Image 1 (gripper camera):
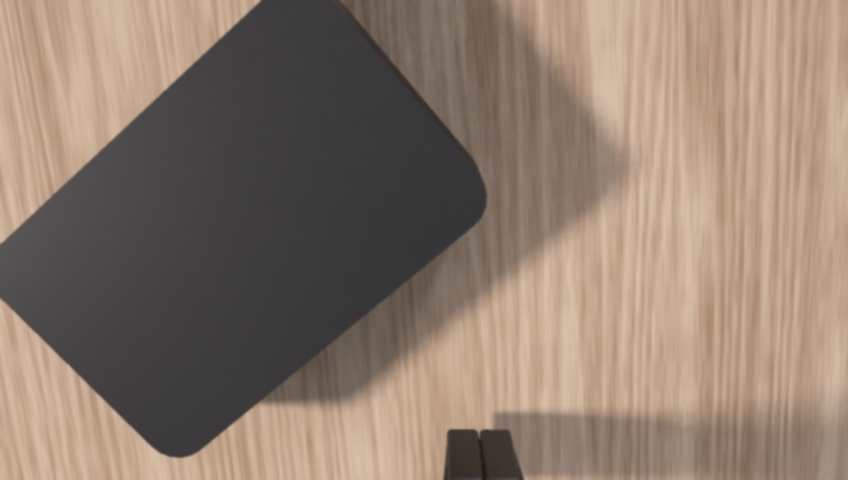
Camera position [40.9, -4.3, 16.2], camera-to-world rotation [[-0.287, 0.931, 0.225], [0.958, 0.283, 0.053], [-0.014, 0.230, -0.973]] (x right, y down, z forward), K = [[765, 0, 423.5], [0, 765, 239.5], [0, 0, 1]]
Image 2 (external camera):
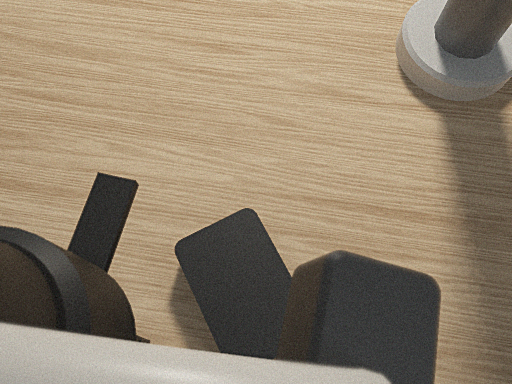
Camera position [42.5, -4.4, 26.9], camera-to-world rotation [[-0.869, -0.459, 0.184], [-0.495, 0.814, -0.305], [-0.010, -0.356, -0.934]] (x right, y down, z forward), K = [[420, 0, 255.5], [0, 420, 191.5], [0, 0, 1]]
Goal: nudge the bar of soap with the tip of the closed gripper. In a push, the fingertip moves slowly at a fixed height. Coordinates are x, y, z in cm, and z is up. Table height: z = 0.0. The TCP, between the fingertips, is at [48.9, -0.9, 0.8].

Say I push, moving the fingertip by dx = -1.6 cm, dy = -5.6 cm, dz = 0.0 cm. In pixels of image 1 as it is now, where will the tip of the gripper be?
[251, 326]

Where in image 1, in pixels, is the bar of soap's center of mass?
[249, 223]

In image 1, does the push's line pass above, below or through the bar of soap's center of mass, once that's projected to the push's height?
Below it

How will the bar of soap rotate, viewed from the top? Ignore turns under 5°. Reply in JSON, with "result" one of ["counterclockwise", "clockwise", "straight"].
{"result": "clockwise"}

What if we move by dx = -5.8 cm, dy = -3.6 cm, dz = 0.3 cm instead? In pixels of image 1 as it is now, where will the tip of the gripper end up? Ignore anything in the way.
[392, 166]

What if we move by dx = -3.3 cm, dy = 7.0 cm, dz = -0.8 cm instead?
[815, 401]
